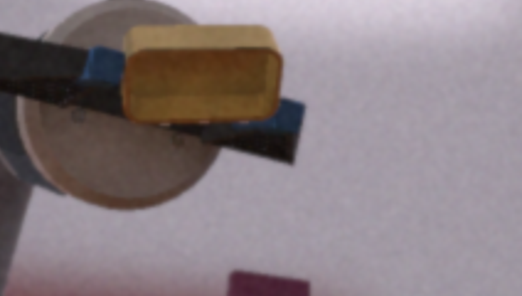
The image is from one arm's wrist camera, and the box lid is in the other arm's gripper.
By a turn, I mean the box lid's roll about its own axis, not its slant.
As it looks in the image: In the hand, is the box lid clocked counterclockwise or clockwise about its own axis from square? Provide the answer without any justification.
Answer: Counterclockwise
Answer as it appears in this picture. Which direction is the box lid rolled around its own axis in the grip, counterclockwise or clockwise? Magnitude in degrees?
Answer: Counterclockwise, 19°
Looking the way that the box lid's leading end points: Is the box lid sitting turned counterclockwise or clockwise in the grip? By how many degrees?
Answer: Clockwise, 19°
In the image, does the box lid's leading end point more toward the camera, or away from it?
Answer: Toward
